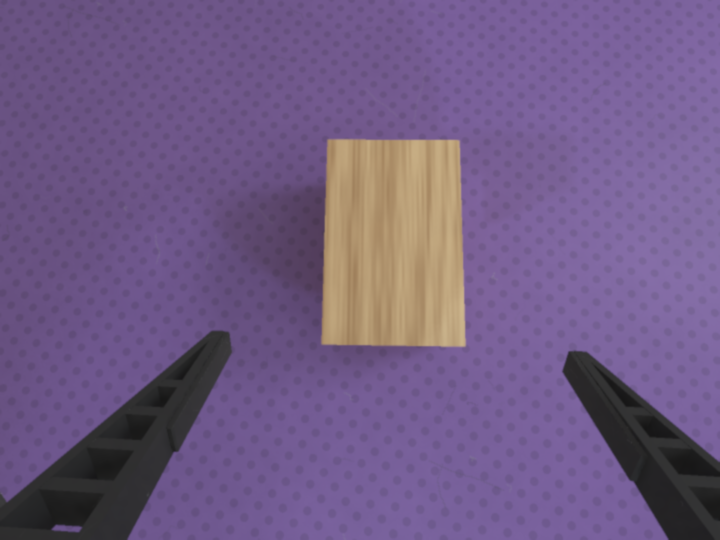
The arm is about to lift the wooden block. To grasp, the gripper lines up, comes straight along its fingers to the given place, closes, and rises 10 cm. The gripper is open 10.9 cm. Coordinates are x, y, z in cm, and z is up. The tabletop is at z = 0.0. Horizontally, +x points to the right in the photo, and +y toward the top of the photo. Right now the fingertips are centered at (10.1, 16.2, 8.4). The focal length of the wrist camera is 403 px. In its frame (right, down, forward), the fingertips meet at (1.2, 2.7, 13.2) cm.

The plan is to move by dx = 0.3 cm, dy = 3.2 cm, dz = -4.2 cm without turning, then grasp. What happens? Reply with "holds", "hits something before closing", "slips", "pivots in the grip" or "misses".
holds
